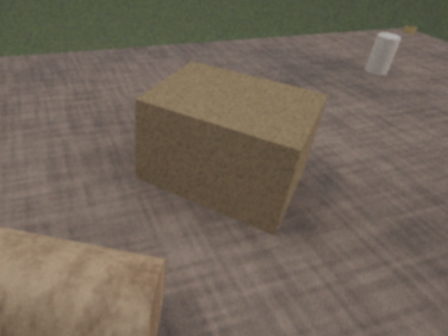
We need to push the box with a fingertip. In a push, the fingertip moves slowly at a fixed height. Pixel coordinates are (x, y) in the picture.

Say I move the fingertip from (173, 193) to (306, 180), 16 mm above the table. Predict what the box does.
It slides, and turns counterclockwise by about 25° (seen from above).
